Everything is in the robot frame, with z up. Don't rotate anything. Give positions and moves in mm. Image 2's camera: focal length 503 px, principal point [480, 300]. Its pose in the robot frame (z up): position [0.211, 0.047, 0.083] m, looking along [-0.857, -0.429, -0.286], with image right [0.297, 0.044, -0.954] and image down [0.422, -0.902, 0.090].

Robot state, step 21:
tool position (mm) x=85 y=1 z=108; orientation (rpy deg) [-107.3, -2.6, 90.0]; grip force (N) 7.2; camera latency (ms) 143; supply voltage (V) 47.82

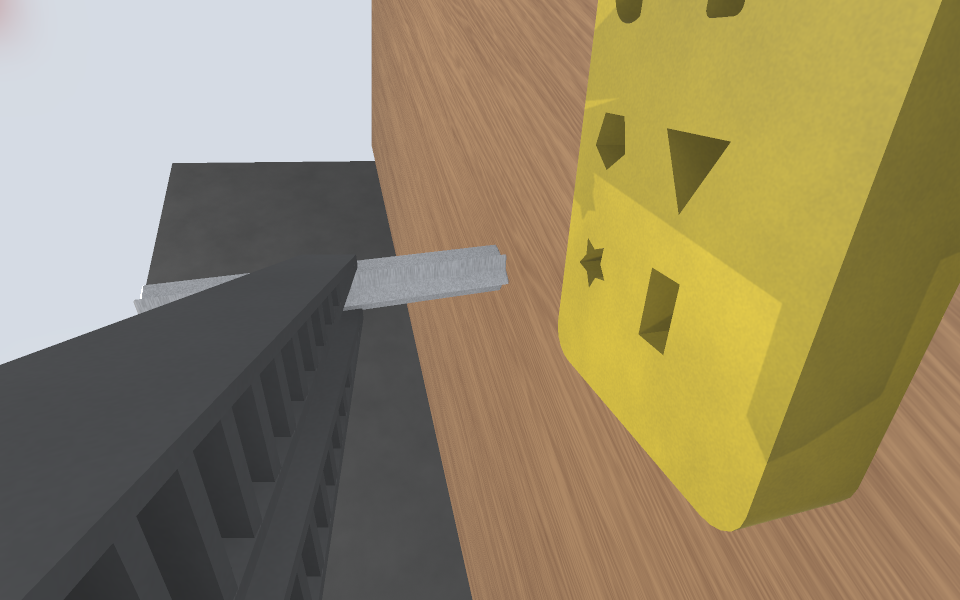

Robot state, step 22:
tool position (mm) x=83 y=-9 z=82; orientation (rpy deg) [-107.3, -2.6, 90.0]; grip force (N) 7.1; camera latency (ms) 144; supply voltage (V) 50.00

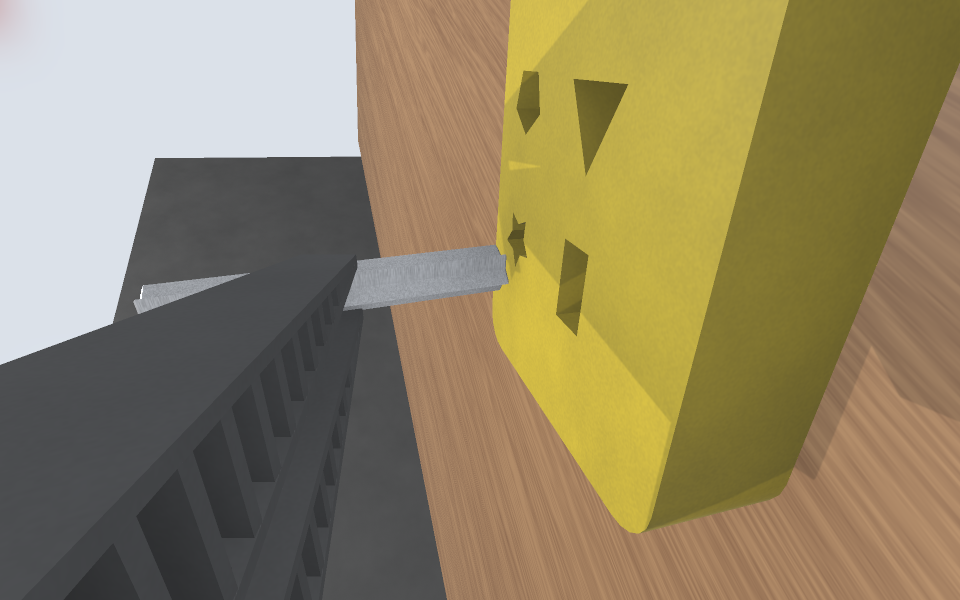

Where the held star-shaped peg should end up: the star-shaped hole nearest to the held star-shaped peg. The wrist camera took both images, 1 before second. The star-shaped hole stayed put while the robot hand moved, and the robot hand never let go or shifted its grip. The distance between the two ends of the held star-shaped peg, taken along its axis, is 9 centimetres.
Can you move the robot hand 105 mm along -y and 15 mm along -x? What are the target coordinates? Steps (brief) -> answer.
Now at x=83 y=-9 z=82
Move by x=-15 y=-105 z=0
x: 83 - 15 = 68
y: -9 - 105 = -114
z: 82 + 0 = 82
Final answer: x=68 y=-114 z=82

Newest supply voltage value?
50.00 V
